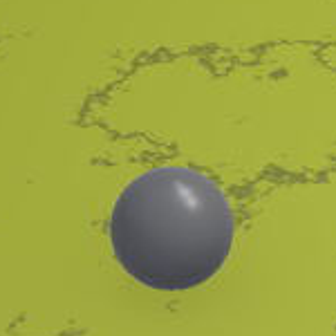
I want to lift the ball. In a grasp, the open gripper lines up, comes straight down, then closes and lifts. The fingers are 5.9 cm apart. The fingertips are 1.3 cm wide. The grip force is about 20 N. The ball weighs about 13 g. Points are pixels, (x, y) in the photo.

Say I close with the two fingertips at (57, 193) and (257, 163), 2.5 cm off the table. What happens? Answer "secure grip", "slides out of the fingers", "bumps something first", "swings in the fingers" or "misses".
slides out of the fingers
